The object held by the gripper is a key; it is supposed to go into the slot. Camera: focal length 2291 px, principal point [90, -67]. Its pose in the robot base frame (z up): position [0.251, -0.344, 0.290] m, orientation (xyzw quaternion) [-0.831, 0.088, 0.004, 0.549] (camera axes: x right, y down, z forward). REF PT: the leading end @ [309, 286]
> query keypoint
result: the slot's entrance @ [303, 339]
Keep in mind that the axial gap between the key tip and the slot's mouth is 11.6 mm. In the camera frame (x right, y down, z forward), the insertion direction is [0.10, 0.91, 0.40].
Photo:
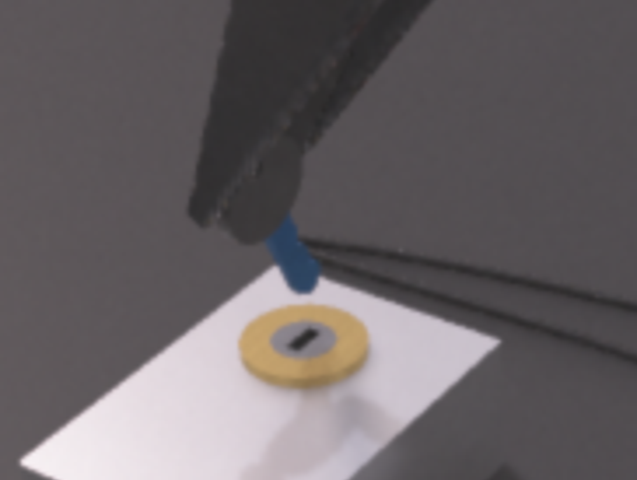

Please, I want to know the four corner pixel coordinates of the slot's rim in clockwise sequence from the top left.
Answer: [284, 347], [308, 327], [322, 332], [298, 352]
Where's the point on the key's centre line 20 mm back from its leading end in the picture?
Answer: [281, 230]
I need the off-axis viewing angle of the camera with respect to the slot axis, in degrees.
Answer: 56.2
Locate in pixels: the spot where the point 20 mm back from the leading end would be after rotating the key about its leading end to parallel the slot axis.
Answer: [303, 198]
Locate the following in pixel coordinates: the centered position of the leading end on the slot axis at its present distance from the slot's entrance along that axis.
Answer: [299, 290]
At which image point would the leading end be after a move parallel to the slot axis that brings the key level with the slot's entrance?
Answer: [313, 336]
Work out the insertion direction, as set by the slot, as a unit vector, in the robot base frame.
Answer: [0.00, 0.00, -1.00]
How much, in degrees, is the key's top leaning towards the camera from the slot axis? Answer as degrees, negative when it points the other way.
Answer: 23.4
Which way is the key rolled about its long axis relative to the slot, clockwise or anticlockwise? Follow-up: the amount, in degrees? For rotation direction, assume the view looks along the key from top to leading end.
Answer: Hard to tell from this view: somewhere between 23.0 degrees clockwise and 17.0 degrees anticlockwise. A closer look or another angle would help.
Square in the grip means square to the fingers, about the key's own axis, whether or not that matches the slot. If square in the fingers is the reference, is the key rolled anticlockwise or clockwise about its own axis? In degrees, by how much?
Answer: Unclear from this view: somewhere between 6.0 degrees clockwise and 34.0 degrees anticlockwise. I'd look again from closer, or from another side.
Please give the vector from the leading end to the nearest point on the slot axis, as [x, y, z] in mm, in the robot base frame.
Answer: [-2.2, -0.7, 0.0]
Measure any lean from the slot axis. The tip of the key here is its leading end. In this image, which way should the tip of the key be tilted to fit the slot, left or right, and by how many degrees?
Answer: Left, 13.4 degrees
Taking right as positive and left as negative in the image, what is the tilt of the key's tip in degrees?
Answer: 13.4°
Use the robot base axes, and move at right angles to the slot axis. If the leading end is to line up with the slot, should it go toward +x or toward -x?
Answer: -x
